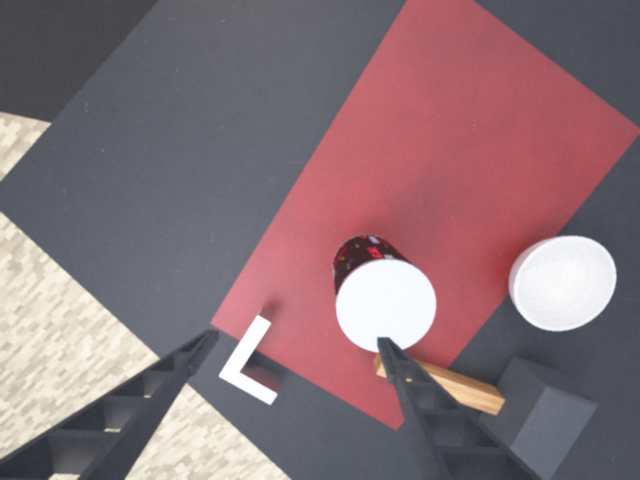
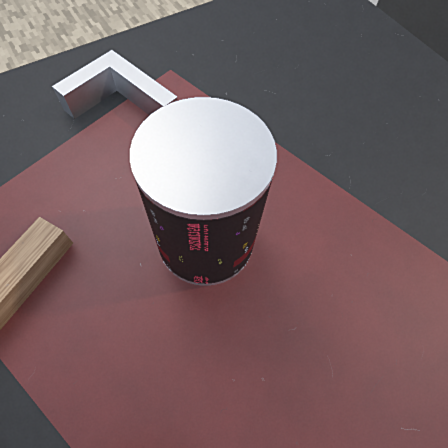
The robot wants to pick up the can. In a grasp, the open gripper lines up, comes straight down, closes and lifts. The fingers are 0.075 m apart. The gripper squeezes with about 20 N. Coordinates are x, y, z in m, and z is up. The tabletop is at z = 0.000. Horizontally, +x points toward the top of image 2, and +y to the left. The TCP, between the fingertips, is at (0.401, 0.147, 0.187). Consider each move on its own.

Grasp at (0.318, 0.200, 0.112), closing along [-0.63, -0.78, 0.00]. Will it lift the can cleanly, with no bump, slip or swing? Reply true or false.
false

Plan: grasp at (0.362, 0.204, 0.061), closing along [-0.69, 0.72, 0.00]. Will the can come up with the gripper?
No.

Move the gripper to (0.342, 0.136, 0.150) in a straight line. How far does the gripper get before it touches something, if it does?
All the way

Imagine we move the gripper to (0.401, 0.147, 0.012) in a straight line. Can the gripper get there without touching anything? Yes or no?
No
